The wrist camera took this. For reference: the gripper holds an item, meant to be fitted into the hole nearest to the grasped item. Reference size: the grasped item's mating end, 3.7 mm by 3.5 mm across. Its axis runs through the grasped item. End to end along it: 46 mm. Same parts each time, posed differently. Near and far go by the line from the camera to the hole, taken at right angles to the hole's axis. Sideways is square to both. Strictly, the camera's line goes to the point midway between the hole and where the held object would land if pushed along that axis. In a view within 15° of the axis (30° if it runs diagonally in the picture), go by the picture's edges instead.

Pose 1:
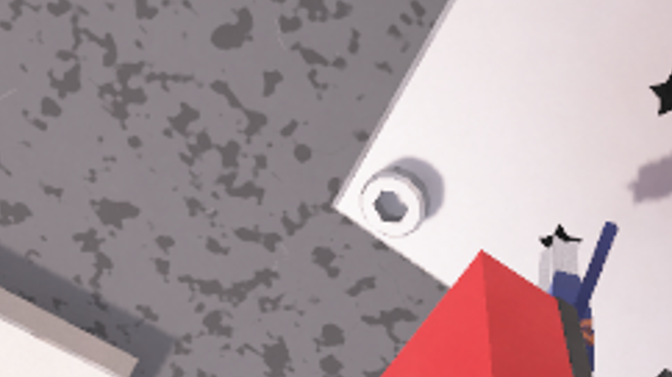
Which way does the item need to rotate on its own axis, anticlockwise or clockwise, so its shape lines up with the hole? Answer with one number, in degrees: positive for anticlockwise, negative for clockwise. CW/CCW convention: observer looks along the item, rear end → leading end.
-16
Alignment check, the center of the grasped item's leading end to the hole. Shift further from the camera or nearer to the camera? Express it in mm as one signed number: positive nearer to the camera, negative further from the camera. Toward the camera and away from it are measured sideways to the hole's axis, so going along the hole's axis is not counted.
-2.5
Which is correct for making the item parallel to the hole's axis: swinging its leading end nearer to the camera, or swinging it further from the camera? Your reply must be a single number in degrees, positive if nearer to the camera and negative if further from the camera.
-2
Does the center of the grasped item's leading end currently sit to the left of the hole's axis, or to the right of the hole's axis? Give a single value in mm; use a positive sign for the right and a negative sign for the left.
+0.3
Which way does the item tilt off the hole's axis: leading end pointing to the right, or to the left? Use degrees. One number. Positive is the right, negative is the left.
-13
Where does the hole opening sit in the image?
(560, 245)
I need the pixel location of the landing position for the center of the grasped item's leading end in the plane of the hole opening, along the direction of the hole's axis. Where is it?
(574, 226)

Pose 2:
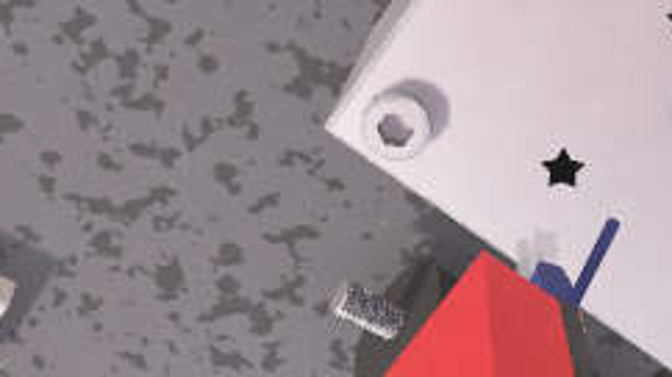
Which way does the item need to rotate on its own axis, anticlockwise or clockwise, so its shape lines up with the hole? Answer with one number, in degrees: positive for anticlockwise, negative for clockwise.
-17
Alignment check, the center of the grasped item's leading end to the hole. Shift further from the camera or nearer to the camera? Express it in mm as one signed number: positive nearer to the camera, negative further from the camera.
+1.4
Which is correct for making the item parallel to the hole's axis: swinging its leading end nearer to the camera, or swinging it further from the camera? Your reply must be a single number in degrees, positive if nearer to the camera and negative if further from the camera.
-4
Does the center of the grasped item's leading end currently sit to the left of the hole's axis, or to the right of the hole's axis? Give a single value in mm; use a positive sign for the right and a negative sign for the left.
-1.8
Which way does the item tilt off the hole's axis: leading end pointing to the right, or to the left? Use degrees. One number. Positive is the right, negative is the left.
-4
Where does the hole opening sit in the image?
(562, 169)
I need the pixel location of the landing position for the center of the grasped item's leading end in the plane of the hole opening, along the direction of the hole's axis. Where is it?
(543, 182)

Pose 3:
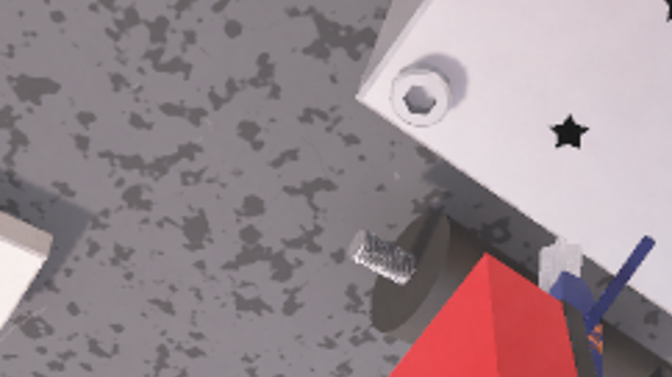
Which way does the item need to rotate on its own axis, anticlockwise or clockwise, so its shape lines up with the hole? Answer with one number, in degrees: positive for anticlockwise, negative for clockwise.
-9
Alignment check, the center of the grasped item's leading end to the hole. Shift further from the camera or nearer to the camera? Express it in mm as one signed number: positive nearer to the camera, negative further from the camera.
-1.7
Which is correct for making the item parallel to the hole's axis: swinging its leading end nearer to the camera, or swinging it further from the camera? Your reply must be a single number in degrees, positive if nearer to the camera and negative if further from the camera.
0
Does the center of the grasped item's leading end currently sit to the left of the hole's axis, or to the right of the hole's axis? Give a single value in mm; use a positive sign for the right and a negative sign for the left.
-0.3
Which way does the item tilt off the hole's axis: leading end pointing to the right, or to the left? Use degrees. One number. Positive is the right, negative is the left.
0
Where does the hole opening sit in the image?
(568, 133)
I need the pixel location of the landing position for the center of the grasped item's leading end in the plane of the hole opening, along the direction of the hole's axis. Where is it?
(567, 119)

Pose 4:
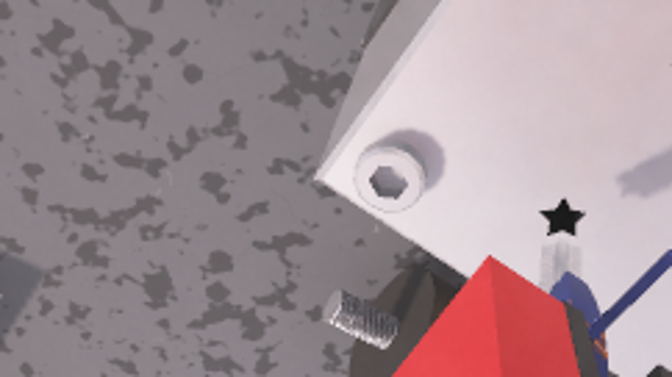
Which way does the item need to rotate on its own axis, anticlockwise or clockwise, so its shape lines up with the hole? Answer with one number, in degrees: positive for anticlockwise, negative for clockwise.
0
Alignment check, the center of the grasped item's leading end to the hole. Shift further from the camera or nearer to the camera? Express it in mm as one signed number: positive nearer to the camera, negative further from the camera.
0.0
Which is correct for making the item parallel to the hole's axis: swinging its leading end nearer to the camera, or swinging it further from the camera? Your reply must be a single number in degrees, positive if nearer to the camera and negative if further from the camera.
0
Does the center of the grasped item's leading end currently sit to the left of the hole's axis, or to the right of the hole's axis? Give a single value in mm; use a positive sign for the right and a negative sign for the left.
0.0
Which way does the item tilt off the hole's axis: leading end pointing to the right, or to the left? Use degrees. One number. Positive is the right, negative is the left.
0
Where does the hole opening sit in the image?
(562, 219)
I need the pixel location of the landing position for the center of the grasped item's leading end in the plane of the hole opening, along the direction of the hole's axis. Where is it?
(562, 219)

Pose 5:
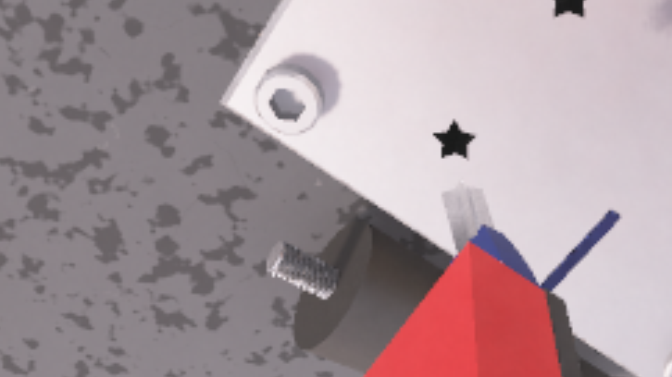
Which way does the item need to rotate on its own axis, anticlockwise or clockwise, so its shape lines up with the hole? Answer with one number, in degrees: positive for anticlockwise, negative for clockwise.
0
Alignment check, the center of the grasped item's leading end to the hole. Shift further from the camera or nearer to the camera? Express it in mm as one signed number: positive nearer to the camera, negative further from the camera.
-3.1
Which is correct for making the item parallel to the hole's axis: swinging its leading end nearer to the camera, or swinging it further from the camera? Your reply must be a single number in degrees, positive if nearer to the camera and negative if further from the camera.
-7
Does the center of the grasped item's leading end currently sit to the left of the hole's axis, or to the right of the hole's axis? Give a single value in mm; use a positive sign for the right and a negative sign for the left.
+1.6
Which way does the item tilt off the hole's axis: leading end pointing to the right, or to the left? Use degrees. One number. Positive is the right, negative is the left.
-17
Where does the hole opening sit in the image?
(454, 141)
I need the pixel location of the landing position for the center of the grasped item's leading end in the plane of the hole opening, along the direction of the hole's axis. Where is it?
(475, 116)

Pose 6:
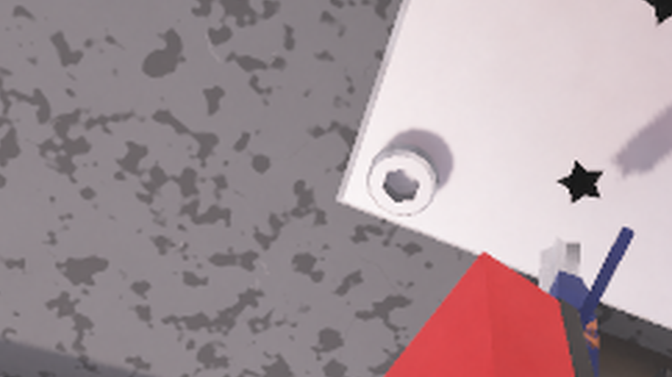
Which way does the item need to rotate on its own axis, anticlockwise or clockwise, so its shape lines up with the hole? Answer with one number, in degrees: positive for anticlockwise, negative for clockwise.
-1
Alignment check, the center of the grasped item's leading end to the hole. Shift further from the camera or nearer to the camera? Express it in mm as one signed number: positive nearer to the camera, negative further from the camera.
+3.9
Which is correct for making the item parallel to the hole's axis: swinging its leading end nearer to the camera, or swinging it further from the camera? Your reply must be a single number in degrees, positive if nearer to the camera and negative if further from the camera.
-4
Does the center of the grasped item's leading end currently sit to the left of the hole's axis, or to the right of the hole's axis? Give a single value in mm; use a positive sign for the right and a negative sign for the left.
-1.3
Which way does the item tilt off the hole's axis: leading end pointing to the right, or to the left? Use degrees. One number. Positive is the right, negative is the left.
-2
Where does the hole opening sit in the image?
(581, 182)
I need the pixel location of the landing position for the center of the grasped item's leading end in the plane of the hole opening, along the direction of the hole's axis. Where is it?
(564, 219)

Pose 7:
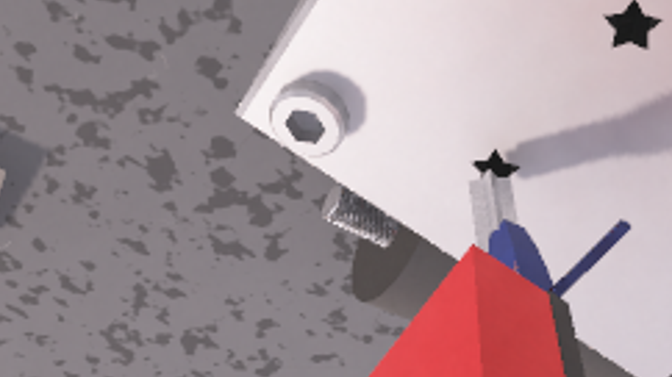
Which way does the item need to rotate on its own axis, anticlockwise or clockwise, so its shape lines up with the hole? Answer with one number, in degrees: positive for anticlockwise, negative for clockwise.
0
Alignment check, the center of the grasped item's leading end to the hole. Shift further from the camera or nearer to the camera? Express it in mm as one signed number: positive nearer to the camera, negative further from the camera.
+0.1
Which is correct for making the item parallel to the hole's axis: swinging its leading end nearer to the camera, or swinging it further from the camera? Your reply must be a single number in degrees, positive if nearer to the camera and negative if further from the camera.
-1
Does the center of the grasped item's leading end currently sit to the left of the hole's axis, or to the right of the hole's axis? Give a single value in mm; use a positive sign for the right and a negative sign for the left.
-0.2
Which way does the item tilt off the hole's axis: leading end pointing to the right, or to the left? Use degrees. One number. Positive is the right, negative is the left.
-17
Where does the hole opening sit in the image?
(495, 171)
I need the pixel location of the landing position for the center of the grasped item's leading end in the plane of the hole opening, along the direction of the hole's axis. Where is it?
(493, 171)
